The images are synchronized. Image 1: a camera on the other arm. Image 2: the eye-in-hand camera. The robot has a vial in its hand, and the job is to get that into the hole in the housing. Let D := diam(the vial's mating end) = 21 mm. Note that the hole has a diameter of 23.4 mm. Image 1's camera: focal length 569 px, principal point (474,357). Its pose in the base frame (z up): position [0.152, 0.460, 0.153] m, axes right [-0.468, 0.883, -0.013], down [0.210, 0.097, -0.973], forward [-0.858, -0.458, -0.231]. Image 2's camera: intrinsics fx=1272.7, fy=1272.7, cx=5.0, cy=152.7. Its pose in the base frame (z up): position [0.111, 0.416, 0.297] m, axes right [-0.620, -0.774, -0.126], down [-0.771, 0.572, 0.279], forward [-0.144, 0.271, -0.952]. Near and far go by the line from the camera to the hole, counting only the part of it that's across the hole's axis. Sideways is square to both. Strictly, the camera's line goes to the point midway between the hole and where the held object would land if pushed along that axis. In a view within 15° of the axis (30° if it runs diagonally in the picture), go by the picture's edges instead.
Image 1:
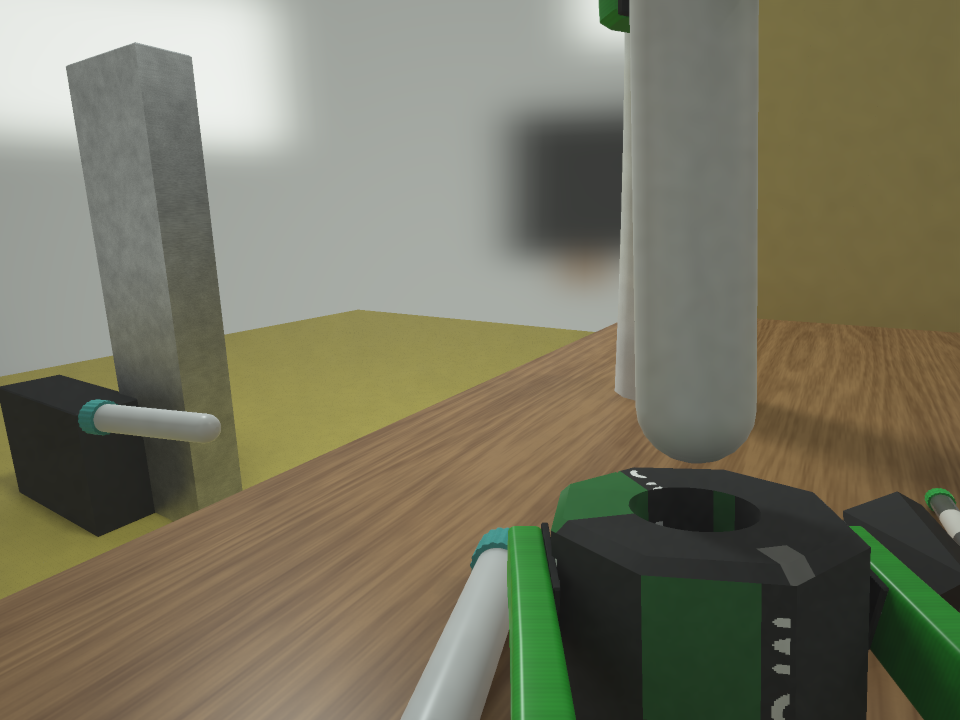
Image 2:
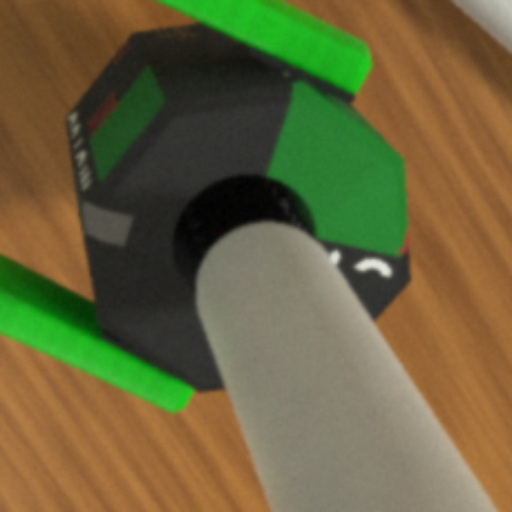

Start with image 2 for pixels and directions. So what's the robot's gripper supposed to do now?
It's lined up and straight, so push it straight in.
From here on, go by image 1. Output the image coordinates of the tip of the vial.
(694,460)
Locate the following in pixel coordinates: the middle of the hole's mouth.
(692,507)
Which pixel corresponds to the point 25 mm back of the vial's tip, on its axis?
(693,327)
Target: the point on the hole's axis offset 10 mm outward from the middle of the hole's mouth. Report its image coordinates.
(692,455)
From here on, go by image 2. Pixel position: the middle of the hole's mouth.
(244,242)
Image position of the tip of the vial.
(253,266)
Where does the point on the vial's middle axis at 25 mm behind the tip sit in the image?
(290,338)
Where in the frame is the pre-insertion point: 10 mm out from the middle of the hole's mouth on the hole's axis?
(256,266)
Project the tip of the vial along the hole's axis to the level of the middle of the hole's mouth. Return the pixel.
(242,243)
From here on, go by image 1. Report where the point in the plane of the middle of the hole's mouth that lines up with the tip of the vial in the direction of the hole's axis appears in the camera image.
(694,507)
